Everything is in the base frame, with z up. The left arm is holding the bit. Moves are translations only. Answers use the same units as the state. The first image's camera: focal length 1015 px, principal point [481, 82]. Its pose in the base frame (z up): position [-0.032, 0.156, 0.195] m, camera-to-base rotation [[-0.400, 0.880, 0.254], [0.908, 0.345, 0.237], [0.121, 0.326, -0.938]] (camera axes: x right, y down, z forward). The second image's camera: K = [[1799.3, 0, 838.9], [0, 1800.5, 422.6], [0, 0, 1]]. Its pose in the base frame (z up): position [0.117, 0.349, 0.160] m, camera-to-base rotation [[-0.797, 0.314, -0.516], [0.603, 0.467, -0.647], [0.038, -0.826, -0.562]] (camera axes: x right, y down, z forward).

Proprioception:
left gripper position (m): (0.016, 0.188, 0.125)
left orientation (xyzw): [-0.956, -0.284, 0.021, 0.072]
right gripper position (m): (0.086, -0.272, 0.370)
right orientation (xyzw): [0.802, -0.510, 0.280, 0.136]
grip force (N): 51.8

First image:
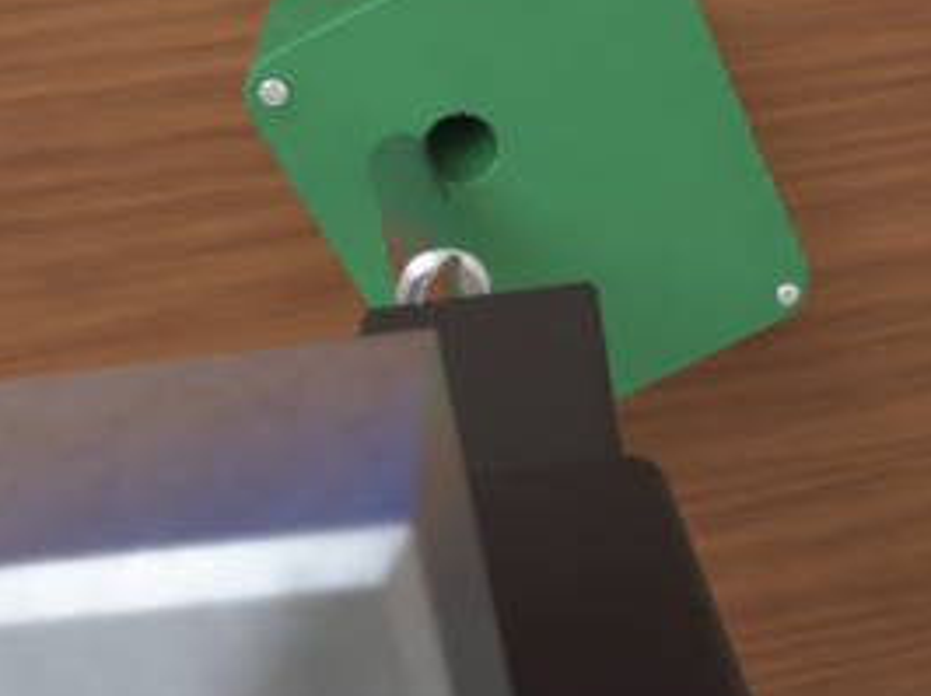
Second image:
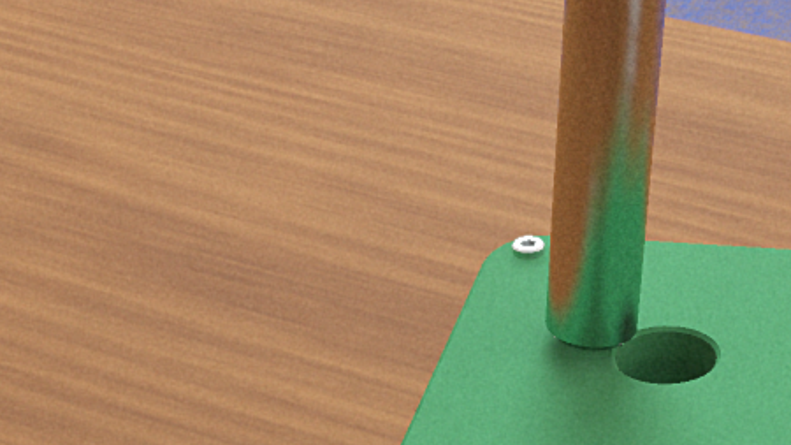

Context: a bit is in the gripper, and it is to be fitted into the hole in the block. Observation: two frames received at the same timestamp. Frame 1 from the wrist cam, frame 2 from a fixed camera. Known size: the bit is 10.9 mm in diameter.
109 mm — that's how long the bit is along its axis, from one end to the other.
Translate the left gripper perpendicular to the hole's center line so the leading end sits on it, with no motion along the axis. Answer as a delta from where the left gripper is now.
(-0.005, 0.008, 0.000)
